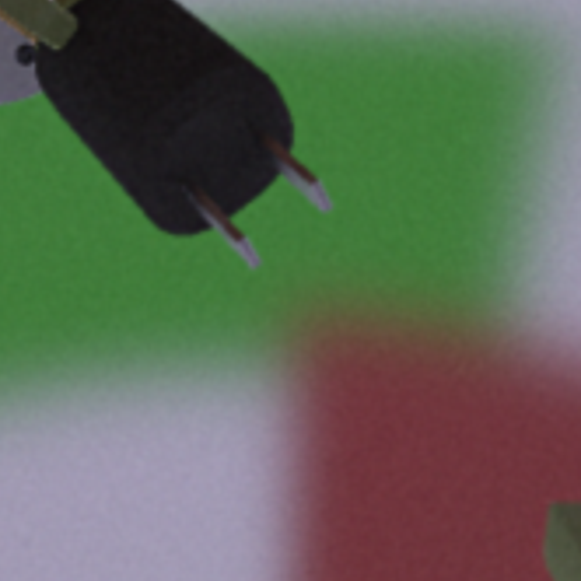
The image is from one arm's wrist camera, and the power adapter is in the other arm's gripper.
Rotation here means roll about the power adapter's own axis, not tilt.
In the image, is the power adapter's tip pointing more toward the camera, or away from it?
Toward

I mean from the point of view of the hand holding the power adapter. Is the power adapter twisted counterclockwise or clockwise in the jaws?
Counterclockwise
